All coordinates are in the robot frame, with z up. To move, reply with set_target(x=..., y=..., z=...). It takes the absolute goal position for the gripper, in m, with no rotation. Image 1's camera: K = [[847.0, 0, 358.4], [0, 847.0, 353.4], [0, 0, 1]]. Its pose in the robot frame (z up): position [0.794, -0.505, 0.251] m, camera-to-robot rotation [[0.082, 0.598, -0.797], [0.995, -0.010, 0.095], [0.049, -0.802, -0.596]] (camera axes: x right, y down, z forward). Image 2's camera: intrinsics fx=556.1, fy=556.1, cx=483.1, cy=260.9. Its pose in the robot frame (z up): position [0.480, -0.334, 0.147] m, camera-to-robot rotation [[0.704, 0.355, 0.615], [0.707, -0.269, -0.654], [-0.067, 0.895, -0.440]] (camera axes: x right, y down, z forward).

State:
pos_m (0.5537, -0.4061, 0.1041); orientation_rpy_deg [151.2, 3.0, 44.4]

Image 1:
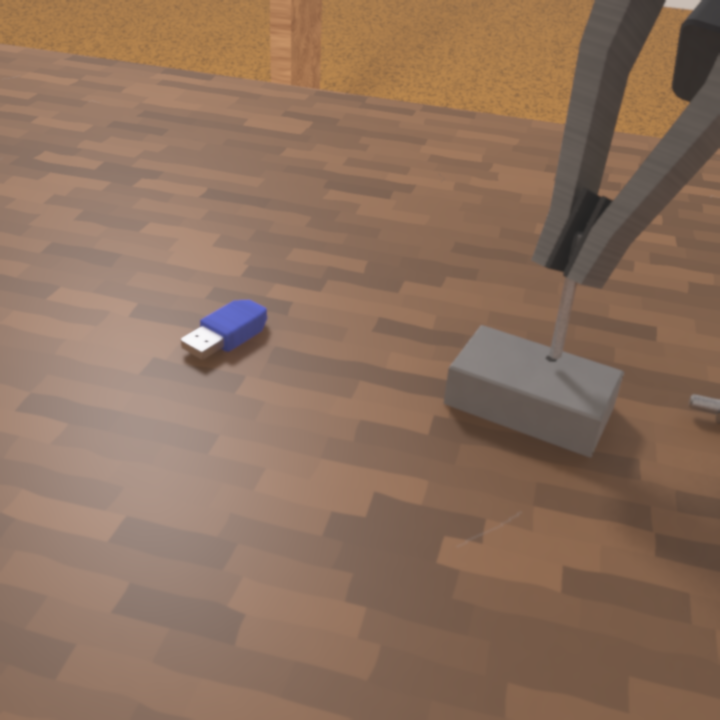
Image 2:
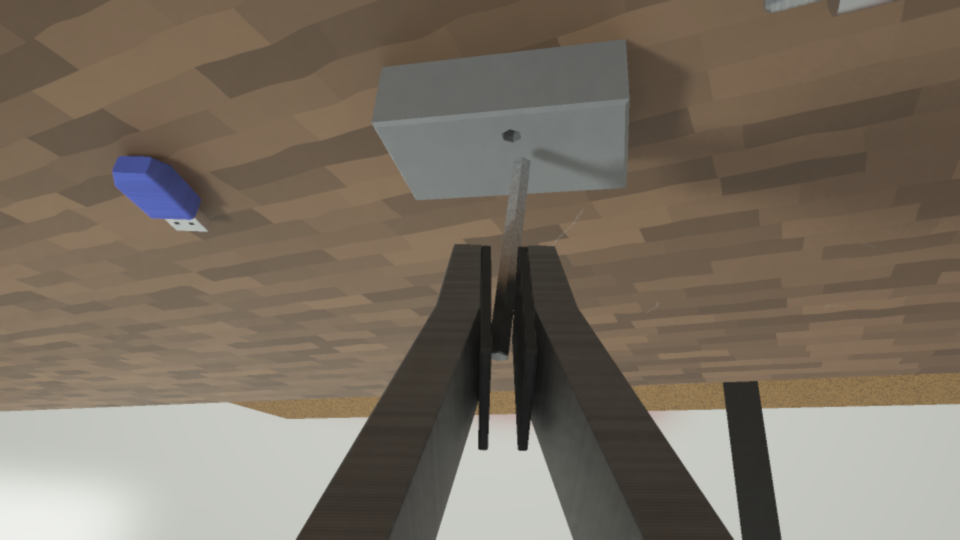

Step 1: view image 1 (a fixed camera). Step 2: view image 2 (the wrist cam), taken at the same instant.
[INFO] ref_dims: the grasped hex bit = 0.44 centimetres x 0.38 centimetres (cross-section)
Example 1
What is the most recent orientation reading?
[151.2, 3.0, 44.4]
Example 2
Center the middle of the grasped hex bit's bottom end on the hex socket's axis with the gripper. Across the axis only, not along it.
set_target(x=0.5492, y=-0.4055, z=0.1041)
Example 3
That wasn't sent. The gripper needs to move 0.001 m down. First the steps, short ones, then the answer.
Now at (0.5537, -0.4061, 0.1041)
Move by (0.0000, 0.0000, -0.0010)
x: 0.5537 + 0.0000 = 0.5537
y: -0.4061 + 0.0000 = -0.4061
z: 0.1041 - 0.0010 = 0.1031
Answer: set_target(x=0.5537, y=-0.4061, z=0.1031)
